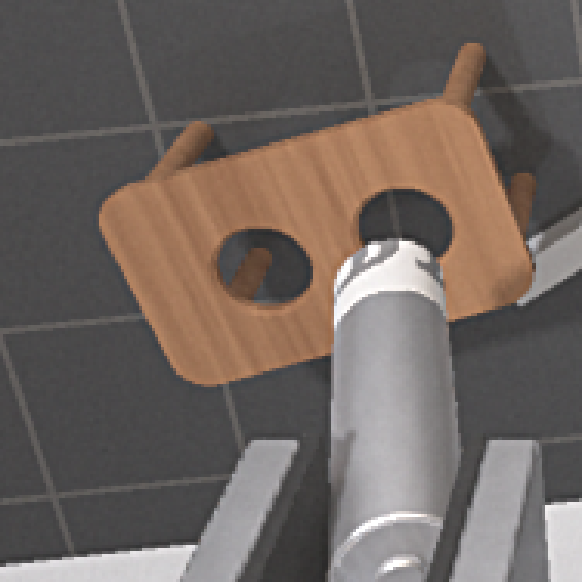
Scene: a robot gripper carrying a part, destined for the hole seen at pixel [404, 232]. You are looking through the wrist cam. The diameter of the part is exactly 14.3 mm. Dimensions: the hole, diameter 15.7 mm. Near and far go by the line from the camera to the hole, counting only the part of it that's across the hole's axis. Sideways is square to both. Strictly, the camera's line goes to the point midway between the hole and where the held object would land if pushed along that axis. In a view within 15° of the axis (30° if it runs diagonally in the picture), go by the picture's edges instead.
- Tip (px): (389, 283)
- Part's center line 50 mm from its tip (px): (400, 571)
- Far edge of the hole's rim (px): (390, 271)
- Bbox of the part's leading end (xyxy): [335, 238, 443, 326]
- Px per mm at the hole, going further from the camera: 5.3
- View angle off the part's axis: 35.0°
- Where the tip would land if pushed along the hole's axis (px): (432, 167)

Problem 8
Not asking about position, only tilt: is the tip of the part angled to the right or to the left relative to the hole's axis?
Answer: Left

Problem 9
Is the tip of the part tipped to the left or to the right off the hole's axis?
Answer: Left

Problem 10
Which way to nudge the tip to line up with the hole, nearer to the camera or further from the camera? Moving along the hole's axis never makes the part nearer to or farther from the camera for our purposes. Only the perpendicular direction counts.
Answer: Further
